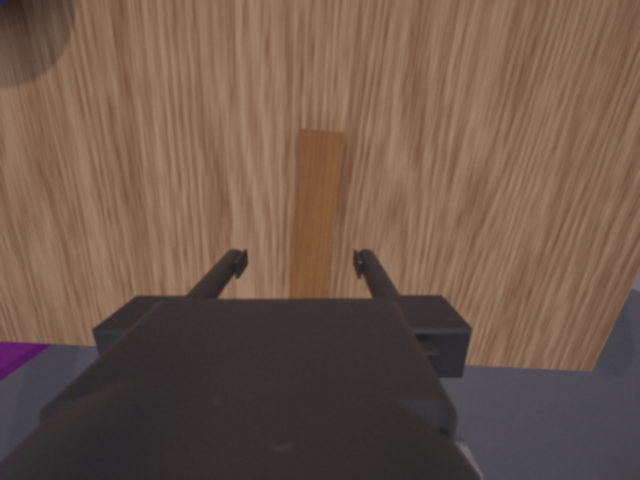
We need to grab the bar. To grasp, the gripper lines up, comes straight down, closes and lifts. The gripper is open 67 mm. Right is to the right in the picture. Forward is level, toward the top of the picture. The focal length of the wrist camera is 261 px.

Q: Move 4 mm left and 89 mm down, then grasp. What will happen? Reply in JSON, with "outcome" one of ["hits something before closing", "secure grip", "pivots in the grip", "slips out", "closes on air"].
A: {"outcome": "secure grip"}

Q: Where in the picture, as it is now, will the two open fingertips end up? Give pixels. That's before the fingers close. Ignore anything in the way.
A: (266, 223) and (336, 223)
